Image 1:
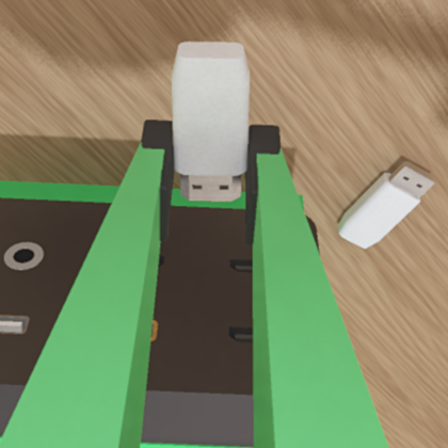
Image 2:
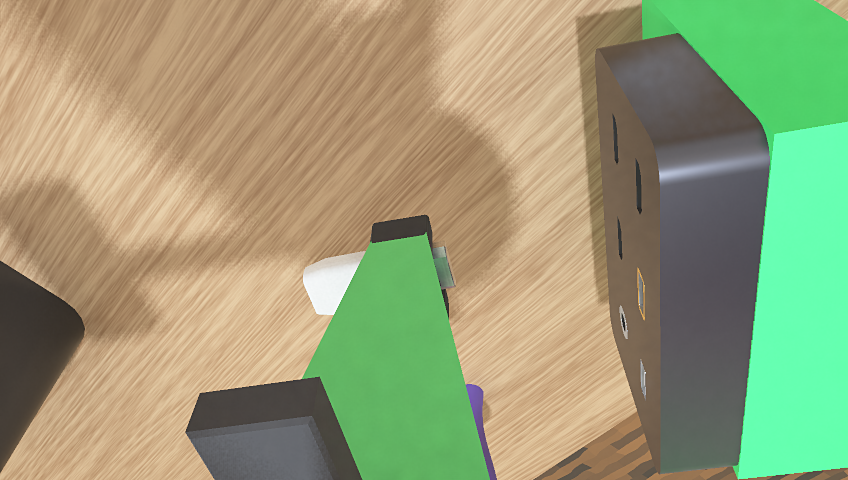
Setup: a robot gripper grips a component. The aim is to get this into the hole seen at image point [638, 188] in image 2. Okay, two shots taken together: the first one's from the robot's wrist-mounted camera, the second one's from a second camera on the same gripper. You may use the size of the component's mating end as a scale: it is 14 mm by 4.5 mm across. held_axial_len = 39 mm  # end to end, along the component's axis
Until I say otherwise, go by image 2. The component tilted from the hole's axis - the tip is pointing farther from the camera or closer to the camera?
closer
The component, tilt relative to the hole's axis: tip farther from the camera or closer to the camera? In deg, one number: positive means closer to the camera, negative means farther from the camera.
2
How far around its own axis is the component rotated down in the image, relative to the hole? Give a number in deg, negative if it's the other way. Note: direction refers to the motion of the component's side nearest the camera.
0
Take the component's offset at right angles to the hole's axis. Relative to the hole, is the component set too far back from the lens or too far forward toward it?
Too far back from the lens, 7.3 mm.
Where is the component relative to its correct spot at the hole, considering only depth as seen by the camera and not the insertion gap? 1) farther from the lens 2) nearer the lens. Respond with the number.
1
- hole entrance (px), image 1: (255, 335)
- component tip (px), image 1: (210, 195)
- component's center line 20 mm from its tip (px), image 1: (210, 125)
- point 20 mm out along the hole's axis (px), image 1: (261, 283)
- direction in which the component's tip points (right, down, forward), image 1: [-0.01, 0.82, 0.57]
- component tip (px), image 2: (450, 266)
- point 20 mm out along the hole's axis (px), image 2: (557, 202)
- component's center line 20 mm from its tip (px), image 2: (378, 278)
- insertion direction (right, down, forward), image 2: [0.98, -0.16, -0.12]
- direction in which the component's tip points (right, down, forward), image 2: [0.97, -0.18, -0.15]
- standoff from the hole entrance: 49.7 mm
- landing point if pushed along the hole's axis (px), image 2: (640, 236)
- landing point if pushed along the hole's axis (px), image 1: (204, 335)
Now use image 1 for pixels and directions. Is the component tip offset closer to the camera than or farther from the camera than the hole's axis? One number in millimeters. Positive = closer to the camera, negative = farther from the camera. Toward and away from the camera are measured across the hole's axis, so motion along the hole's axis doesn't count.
1.6
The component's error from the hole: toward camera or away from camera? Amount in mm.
Toward camera, 1.6 mm.
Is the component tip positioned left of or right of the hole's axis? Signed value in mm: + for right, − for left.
-14.0
